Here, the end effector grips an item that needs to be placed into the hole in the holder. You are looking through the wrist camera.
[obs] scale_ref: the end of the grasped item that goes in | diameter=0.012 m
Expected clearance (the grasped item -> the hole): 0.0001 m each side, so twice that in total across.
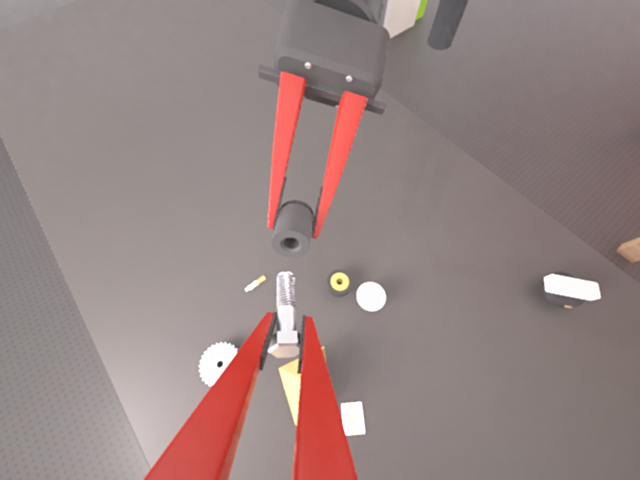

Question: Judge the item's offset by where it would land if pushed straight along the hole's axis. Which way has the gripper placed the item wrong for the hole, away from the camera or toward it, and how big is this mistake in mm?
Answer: Away from the camera, 5 mm.
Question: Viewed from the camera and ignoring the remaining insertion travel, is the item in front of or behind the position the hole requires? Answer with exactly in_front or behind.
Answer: behind
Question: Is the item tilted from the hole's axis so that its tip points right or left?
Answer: left
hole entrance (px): (290, 245)
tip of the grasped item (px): (285, 276)
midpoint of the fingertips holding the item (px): (289, 318)
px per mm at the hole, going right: 1.3
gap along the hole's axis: 26 mm
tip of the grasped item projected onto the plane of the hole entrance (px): (290, 249)
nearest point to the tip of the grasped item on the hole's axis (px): (286, 272)
